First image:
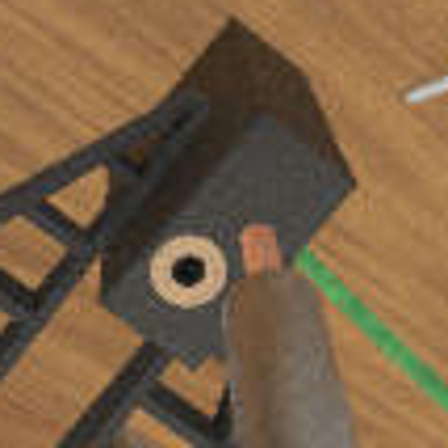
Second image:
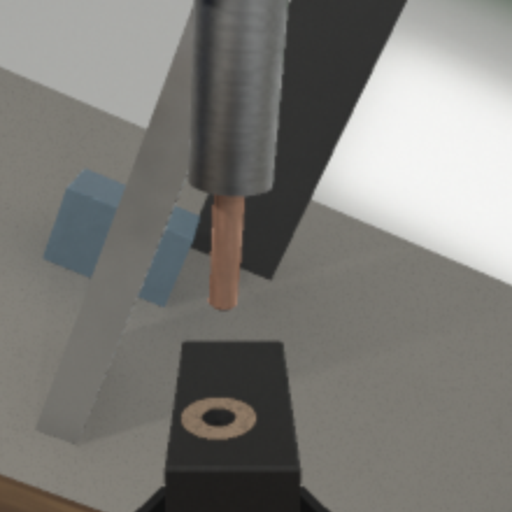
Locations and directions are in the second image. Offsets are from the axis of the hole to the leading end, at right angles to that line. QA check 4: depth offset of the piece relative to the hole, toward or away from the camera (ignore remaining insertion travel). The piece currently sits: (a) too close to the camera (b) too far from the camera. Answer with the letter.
b
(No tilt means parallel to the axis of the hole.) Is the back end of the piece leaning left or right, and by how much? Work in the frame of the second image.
Right, 3°
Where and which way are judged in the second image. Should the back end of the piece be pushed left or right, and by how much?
Left, 3°
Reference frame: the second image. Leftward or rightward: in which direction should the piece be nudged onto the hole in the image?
Leftward
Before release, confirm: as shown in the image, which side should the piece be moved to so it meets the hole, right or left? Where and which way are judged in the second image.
Left
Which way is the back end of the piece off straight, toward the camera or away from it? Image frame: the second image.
Toward the camera, by 4°.
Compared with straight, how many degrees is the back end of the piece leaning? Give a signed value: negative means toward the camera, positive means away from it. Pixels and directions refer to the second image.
-4°
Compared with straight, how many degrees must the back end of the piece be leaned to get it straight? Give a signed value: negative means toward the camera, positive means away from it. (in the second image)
+4°
